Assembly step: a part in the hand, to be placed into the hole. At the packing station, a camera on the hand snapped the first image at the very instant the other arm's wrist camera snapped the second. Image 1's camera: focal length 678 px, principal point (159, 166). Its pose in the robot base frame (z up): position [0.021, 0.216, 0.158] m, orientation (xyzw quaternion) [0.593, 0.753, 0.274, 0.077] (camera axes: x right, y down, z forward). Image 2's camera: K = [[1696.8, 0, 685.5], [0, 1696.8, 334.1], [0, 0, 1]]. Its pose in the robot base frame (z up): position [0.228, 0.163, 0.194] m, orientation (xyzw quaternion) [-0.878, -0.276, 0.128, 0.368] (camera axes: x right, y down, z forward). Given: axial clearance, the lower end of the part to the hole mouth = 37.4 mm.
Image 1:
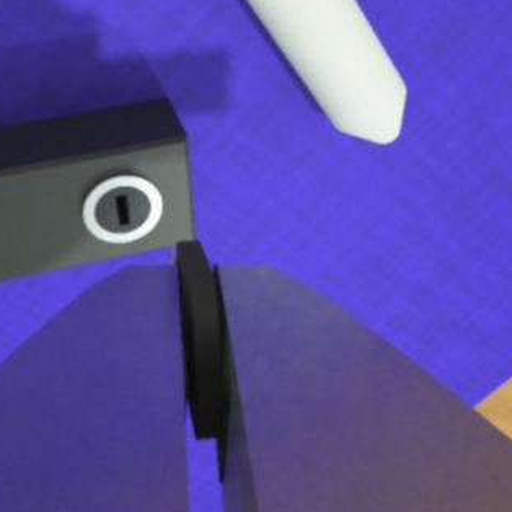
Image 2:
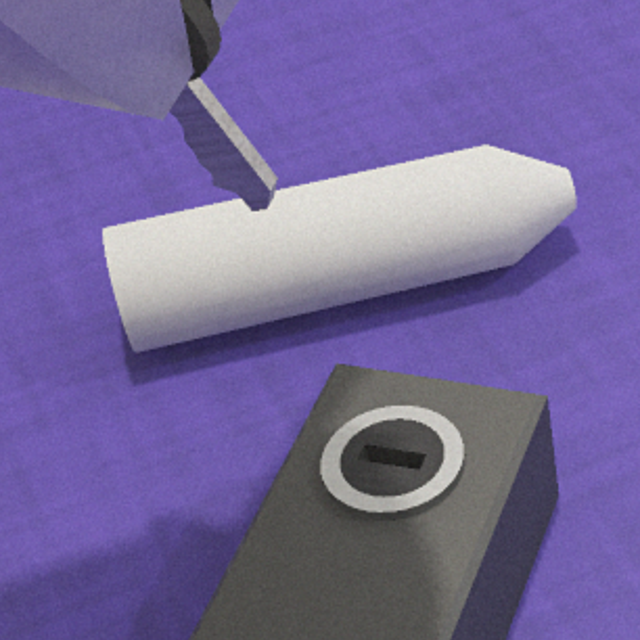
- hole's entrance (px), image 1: (123, 210)
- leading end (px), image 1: (175, 260)
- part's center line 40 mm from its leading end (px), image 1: (204, 359)
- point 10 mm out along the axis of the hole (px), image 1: (130, 234)
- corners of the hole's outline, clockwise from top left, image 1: (114, 196), (126, 194), (130, 223), (119, 226)
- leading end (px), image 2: (262, 204)
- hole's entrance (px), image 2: (392, 457)
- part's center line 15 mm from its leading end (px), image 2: (191, 114)
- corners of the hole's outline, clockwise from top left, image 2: (365, 444), (427, 454), (419, 470), (357, 459)
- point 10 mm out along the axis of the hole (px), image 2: (381, 405)
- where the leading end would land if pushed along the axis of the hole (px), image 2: (316, 414)
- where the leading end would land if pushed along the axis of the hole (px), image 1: (138, 160)

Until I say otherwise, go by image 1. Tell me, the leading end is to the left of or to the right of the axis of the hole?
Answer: right

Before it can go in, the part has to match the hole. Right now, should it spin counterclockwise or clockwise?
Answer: counterclockwise

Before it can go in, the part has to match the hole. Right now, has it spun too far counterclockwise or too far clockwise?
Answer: clockwise

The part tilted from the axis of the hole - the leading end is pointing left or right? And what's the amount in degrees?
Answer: right, 2°

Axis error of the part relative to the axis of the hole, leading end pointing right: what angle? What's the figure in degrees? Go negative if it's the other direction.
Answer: +2

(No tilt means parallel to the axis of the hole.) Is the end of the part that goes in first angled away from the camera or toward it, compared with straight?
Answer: away

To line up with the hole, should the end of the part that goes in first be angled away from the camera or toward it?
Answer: toward

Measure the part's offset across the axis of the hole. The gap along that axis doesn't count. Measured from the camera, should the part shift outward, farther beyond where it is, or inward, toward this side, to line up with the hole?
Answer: Outward

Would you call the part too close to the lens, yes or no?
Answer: Yes
